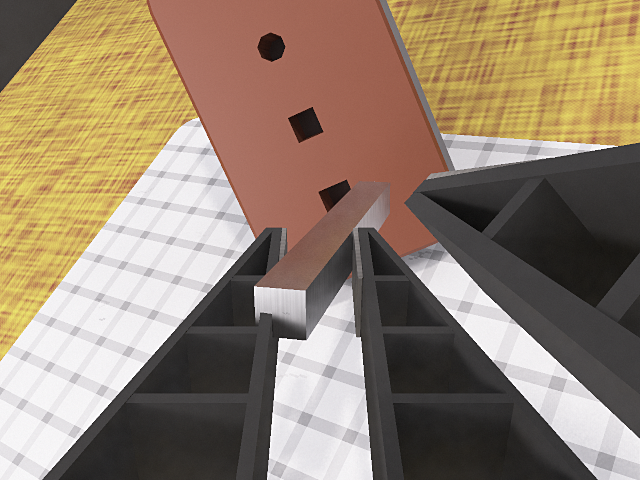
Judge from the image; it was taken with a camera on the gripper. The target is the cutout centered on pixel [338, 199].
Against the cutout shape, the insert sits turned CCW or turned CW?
CW

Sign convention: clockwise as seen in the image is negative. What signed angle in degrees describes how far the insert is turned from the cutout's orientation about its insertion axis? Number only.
-24

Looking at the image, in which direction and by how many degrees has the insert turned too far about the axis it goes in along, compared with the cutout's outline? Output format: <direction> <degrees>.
clockwise 24

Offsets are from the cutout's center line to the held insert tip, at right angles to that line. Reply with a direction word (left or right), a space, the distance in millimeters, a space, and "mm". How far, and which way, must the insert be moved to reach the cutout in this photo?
left 11.0 mm

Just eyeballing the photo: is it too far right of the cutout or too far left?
It's too far right.

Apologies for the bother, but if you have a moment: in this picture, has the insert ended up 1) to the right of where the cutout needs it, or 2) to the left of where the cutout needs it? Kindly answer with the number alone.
1

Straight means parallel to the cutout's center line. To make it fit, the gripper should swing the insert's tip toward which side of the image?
Left

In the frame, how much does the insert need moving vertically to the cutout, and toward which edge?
4.9 mm, toward the bottom edge

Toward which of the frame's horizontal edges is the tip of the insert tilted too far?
Toward the top edge

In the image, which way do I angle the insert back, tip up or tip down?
Tip down
